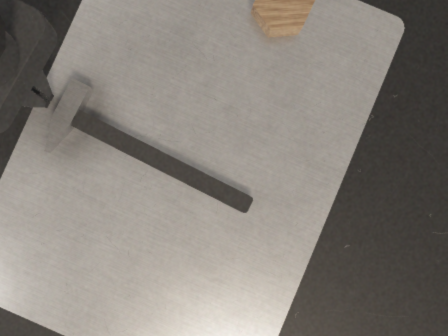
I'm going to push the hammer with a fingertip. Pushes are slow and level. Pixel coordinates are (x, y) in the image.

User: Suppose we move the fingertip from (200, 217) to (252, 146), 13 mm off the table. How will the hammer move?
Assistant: It slides, and turns counterclockwise by about 25° (seen from above).
